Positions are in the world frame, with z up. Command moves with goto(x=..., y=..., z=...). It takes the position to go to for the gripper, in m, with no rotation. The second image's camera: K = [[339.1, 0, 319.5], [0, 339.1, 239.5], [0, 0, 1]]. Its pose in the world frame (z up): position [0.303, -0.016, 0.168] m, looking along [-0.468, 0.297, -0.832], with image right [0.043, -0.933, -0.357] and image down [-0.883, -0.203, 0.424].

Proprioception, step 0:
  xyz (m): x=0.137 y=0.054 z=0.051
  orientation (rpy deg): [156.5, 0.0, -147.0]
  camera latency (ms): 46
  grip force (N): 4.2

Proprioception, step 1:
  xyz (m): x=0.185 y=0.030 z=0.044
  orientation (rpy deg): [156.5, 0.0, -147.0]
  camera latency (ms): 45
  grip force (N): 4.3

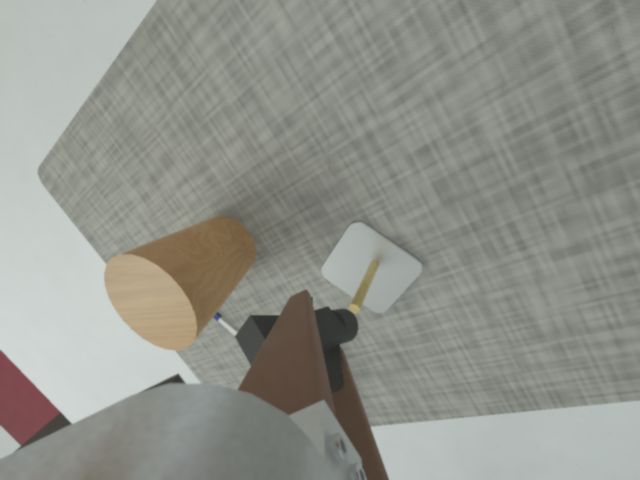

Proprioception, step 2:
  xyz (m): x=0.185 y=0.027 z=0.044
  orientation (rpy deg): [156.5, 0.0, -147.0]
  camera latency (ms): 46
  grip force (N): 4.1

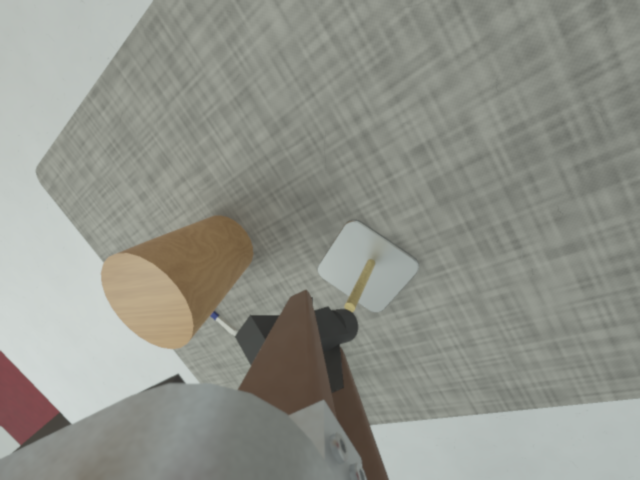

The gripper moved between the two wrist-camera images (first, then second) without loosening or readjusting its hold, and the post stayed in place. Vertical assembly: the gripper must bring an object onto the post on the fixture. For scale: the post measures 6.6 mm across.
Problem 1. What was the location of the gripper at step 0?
x=0.137 y=0.054 z=0.051
